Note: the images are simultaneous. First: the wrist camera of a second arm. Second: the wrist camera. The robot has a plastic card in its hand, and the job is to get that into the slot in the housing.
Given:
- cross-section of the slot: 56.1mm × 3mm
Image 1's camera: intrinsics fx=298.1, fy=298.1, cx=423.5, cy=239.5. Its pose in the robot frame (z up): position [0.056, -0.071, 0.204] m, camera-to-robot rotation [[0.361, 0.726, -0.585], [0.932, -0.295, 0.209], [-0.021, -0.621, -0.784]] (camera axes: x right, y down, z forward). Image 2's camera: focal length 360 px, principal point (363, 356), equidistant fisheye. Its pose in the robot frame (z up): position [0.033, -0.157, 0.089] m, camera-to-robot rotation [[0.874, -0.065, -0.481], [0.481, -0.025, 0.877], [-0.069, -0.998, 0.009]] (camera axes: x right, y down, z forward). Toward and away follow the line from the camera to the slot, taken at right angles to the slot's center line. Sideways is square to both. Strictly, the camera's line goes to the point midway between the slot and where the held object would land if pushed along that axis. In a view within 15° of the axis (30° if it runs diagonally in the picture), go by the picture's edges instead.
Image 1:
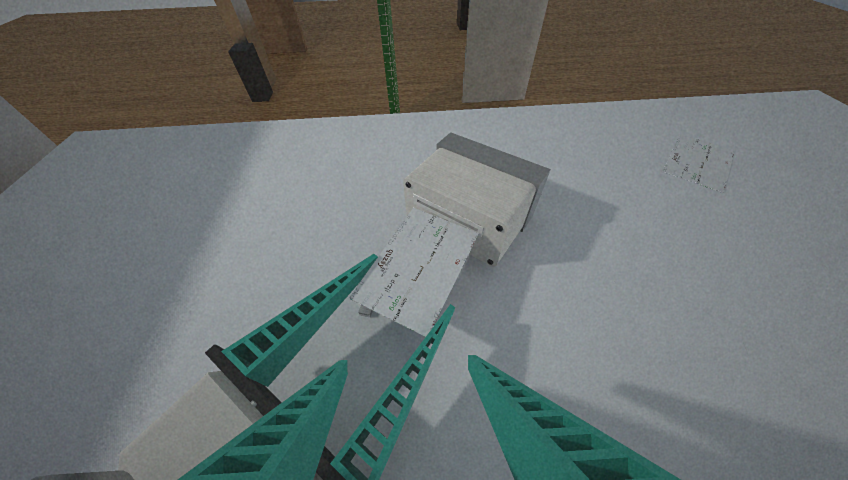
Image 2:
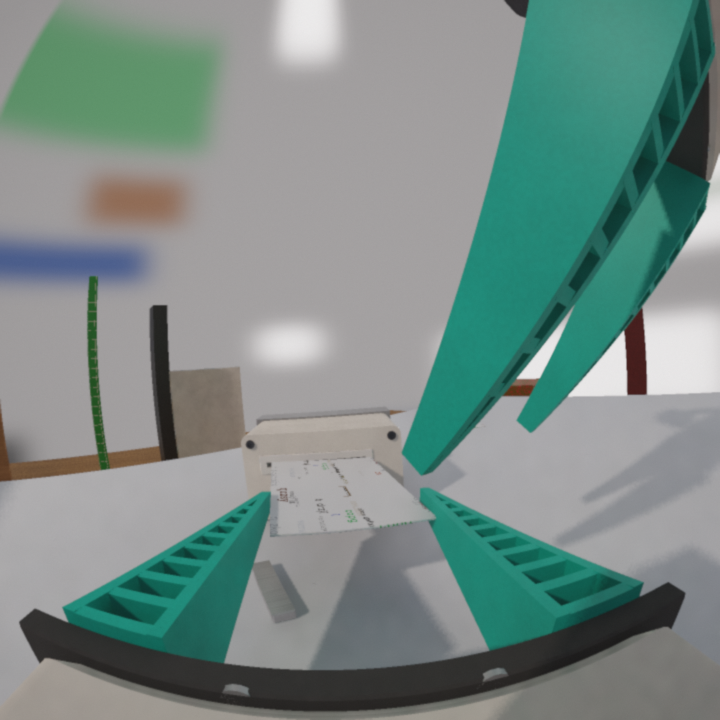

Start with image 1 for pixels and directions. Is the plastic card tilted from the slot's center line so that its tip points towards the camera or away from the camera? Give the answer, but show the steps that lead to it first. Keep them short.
If it were straight, the plastic card would be seen about 55° from end-on
It's seen about 51° from end-on
Its rear end leans 55 - 51 = 4° towards the camera, so its tip points away from the camera
Answer: away
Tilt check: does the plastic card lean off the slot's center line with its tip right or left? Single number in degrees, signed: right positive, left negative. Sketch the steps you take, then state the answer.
Tip at (445, 220)
50 mm back along its center line: (414, 271)
If it were straight, that would be at (404, 265)
The difference has a component of 11.1 px right
At about 1.5 px/mm, that's 11.1 / 1.5 = 7.4 mm
Its rear end leans asin(7.4 / 50) = 9° that way, so its tip points left
Answer: -9
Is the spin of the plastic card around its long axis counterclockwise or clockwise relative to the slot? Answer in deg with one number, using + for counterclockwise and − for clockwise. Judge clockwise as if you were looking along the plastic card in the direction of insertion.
-3
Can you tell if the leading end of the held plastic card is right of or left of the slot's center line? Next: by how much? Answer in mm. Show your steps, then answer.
Tip at (445, 220), slot at (446, 214)
Gap along the axis ≈ 7.3 mm
Pushed straight in, it lands at (450, 214)
Its miss has a component of 3.0 px right
Scale that way ≈ 1.3 px/mm
Offset = 3.0 / 1.3 = 2.3 mm
Answer: 2.3 mm right
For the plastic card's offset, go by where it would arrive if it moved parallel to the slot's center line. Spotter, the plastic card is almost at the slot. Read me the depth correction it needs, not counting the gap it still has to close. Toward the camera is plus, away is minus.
-4.3 mm
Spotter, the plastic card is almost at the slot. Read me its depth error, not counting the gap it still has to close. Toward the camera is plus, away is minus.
+4.3 mm
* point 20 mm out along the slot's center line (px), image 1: (431, 231)
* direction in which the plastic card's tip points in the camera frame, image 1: [0.44, -0.71, 0.55]
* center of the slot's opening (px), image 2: (315, 462)
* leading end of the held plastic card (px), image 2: (322, 460)
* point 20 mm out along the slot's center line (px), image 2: (313, 473)
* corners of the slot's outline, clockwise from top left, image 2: (266, 462), (365, 456), (366, 461), (267, 467)
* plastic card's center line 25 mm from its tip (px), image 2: (328, 474)
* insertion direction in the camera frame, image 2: [-0.07, 0.01, 1.00]
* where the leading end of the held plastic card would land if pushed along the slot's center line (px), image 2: (322, 457)
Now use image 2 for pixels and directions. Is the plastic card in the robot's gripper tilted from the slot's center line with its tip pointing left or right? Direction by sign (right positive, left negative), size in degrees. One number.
-9
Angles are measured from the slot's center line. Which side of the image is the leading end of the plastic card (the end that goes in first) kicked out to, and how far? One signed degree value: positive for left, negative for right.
9°
